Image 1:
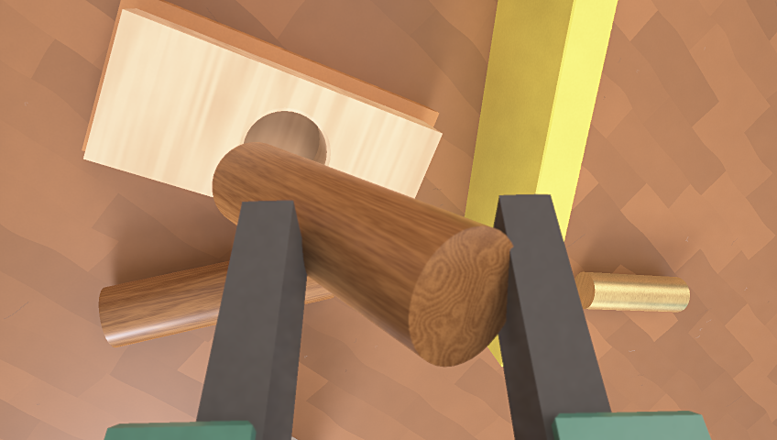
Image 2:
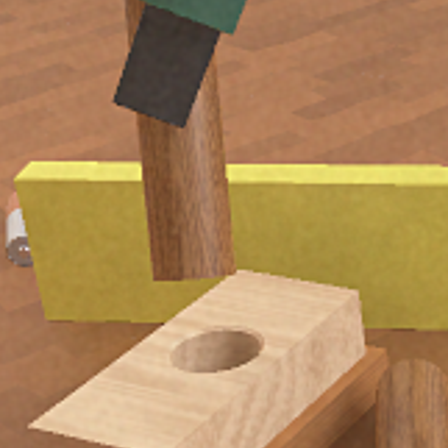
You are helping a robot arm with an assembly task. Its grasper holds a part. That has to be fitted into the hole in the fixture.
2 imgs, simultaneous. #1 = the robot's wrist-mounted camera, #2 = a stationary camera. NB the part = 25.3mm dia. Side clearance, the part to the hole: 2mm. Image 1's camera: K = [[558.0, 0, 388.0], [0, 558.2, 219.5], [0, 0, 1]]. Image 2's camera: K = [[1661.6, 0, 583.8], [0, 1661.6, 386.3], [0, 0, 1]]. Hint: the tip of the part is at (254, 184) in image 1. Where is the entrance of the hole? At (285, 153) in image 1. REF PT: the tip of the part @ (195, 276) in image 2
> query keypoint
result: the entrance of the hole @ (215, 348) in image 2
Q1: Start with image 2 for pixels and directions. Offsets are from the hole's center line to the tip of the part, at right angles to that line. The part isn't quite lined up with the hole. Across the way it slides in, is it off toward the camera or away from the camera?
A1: toward
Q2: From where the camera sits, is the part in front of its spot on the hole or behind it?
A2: in front
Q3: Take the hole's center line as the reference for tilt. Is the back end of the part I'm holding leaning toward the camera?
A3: No.
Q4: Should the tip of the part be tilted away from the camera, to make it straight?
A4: Yes
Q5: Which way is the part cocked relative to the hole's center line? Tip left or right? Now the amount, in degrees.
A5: 4 degrees left
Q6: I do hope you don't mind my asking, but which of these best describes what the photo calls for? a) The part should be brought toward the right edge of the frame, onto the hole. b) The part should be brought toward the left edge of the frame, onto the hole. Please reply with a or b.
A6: a
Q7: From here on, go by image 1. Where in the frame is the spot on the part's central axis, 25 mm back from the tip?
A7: (292, 204)
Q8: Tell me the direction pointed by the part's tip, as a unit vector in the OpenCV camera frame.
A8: [-0.58, -0.26, 0.77]
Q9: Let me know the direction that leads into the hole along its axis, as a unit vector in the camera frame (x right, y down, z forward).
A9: [-0.24, -0.35, 0.91]
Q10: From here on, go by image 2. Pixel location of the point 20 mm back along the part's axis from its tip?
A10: (188, 211)
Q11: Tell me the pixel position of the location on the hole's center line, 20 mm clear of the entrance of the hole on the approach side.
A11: (206, 293)
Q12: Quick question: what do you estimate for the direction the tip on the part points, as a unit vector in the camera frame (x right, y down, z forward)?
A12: [0.07, 0.99, 0.15]
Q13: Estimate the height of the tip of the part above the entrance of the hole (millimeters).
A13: 31.8
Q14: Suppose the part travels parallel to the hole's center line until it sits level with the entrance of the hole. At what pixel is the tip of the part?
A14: (210, 366)
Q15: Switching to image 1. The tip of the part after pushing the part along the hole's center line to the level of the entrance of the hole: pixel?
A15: (252, 157)
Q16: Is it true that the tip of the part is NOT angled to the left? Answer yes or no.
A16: no
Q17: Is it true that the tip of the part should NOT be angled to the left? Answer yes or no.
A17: yes
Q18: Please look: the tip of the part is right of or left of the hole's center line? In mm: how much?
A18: 11.4 mm left
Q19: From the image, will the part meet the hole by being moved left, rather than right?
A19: No
